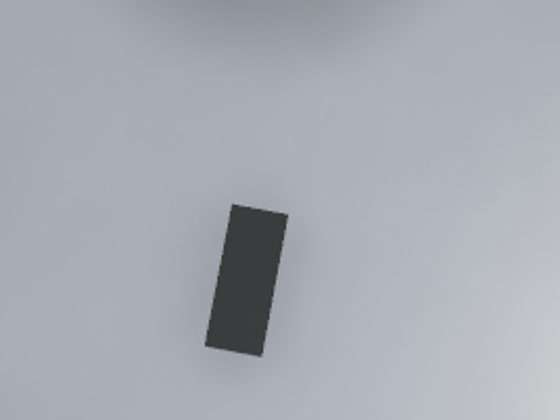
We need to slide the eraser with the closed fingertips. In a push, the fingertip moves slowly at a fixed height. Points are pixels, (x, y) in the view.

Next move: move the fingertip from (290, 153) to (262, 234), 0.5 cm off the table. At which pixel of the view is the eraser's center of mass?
(246, 281)

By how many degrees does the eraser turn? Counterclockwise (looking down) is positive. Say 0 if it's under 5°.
0
